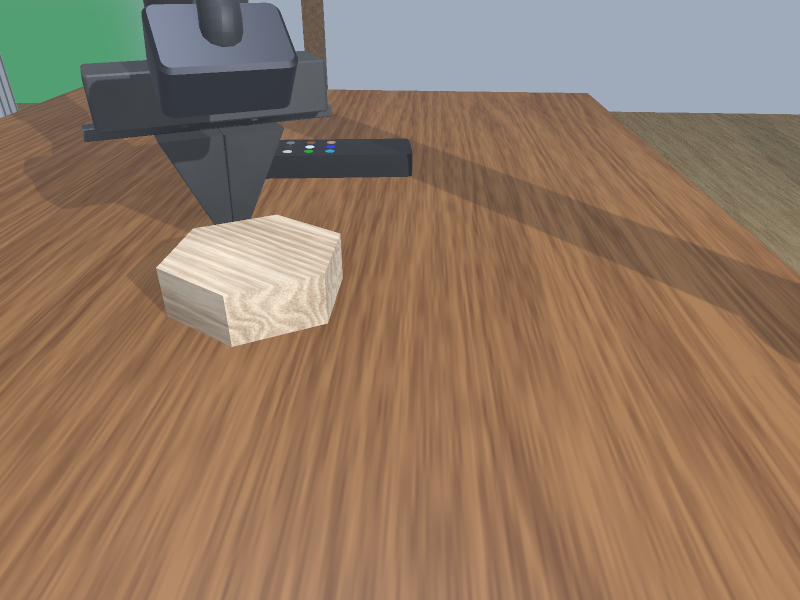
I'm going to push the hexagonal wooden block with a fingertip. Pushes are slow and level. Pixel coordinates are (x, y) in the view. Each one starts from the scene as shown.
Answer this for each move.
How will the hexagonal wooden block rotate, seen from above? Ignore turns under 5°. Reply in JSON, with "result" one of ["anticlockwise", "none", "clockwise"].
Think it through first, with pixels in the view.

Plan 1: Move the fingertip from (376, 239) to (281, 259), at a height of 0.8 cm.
Center of mass: (256, 273)
Looking along the push, its line passes 1.8 cm right of the center of mass.
Pushing on the right turns it counterclockwise.
Answer: {"result": "anticlockwise"}

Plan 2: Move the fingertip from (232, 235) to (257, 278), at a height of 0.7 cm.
Center of mass: (256, 273)
Looking along the push, its line passes 0.1 cm left of the center of mass.
That leaves almost no lever to turn it.
Answer: {"result": "none"}

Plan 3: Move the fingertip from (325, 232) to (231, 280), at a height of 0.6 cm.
Center of mass: (256, 273)
Looking along the push, its line passes 1.5 cm right of the center of mass.
Pushing on the right turns it counterclockwise.
Answer: {"result": "anticlockwise"}

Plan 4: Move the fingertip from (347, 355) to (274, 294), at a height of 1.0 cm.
Center of mass: (256, 273)
Looking along the push, its line passes 0.1 cm left of the center of mass.
That leaves almost no lever to turn it.
Answer: {"result": "none"}

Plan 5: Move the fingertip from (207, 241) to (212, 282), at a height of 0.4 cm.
Center of mass: (256, 273)
Looking along the push, its line passes 2.2 cm right of the center of mass.
Pushing on the right turns it counterclockwise.
Answer: {"result": "anticlockwise"}

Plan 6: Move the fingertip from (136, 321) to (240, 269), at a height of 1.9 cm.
Center of mass: (256, 273)
The line of the push goes through the center of mass.
That leaves almost no lever to turn it.
Answer: {"result": "none"}
